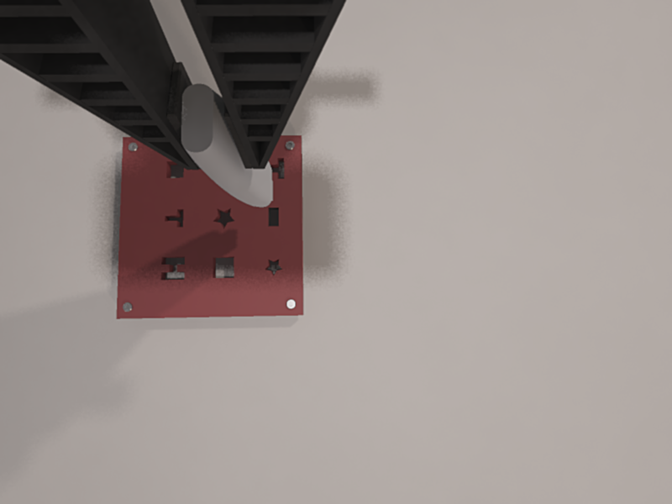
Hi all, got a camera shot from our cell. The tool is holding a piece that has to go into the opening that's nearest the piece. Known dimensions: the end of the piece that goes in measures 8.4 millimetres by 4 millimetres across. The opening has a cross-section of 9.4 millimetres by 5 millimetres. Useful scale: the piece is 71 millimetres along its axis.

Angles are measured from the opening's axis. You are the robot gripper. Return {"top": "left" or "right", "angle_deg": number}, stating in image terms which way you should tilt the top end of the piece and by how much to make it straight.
{"top": "right", "angle_deg": 6}
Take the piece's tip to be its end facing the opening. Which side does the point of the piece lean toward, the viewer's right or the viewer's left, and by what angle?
The viewer's right, 6°
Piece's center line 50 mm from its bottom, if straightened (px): [243, 149]
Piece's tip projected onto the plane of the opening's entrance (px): [276, 205]
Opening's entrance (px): [273, 216]
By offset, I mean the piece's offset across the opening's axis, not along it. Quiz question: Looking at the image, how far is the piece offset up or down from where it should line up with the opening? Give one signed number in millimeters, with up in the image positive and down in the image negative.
+6 mm
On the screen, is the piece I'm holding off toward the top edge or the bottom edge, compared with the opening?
top
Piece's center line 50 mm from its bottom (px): [227, 148]
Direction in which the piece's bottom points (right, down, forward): [0.08, 0.11, 0.99]
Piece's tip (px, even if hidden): [268, 191]
